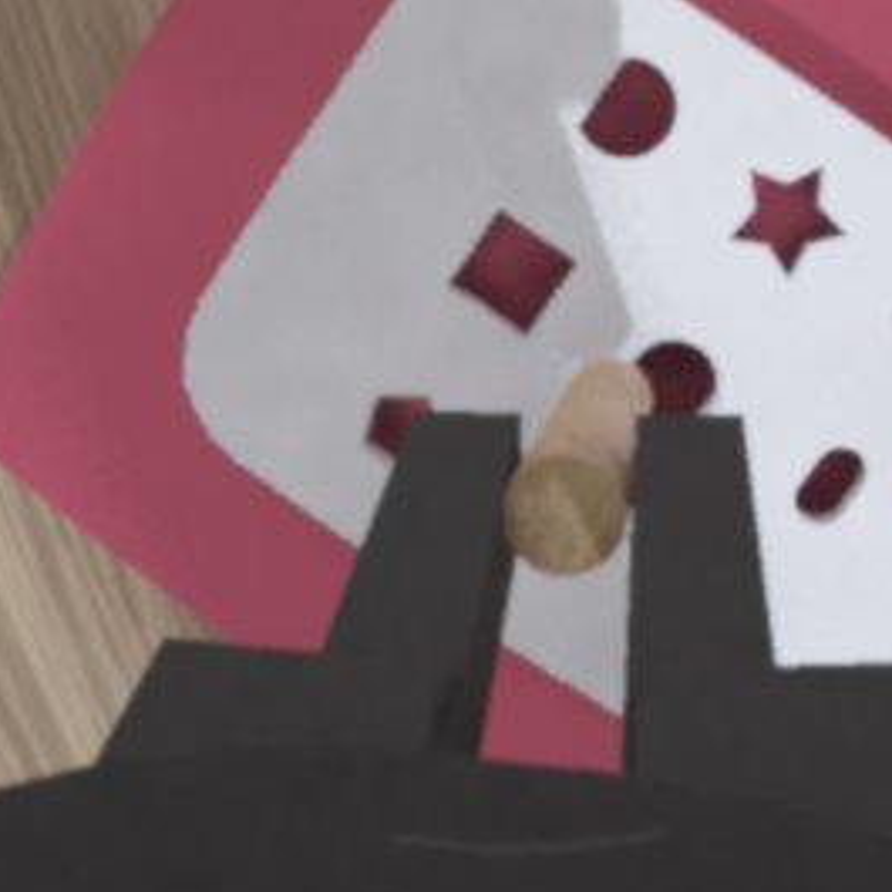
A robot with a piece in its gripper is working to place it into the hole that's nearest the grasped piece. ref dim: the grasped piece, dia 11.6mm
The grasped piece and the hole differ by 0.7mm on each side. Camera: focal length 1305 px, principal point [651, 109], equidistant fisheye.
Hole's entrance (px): [673, 383]
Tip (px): [609, 398]
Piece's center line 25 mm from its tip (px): [594, 437]
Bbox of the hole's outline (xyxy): [629, 340, 717, 426]
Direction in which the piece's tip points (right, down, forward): [0.04, 0.04, 1.00]
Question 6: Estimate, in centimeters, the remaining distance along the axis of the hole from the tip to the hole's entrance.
Can't tell exactly when looking along the axis: about 0.00 to 1.90 cm. A side view would help.
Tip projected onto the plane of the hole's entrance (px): [611, 383]
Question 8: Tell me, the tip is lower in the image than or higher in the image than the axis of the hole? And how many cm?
0.01 cm higher
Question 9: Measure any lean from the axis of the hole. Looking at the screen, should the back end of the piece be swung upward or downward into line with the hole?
downward
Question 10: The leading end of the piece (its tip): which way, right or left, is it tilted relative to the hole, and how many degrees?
Right, 2°
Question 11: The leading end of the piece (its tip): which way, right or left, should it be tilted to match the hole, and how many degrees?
Left, 2°
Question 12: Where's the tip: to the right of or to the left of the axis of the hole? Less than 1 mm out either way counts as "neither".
Left
